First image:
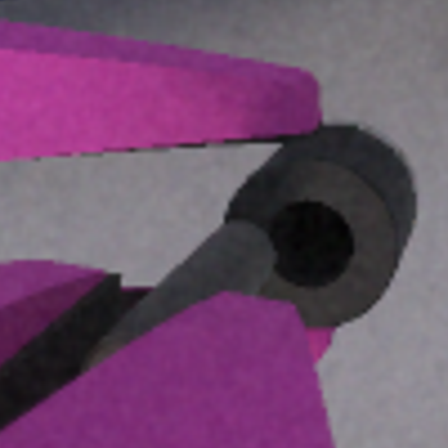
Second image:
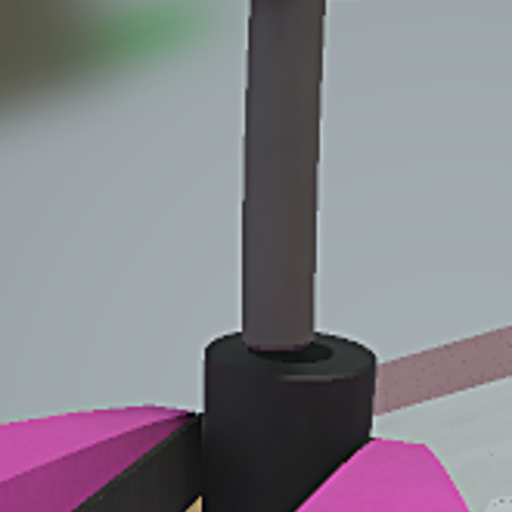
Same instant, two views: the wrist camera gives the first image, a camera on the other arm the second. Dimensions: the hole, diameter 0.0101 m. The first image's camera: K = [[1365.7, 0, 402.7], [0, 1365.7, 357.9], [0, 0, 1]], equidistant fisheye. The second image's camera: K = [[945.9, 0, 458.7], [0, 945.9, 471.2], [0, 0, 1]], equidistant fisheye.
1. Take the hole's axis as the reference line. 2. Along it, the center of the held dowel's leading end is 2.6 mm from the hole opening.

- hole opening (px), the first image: x=308, y=244
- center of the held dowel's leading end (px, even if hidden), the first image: x=240, y=255
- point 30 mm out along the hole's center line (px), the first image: x=251, y=331
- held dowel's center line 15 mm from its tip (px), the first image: x=214, y=285
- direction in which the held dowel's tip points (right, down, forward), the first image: [0.06, -0.27, 0.96]
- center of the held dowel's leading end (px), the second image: x=278, y=344
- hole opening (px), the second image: x=291, y=350
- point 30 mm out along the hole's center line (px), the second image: x=313, y=88
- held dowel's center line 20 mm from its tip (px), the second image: x=281, y=157
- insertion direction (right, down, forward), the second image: [-0.12, 0.92, 0.38]
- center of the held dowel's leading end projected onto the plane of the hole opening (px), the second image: x=276, y=367
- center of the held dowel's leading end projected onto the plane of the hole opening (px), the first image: x=245, y=249

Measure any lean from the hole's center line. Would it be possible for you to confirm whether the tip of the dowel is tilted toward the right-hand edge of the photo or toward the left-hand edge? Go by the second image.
It is tilted toward the right-hand edge.

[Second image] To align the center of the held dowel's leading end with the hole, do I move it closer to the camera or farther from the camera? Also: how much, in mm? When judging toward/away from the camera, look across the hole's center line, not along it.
7.1 mm farther

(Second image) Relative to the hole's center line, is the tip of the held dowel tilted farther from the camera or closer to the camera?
closer

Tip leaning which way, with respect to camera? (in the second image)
Toward the camera.

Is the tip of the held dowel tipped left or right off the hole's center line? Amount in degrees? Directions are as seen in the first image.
3° left

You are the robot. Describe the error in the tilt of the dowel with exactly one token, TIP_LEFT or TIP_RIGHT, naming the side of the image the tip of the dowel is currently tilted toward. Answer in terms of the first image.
TIP_LEFT
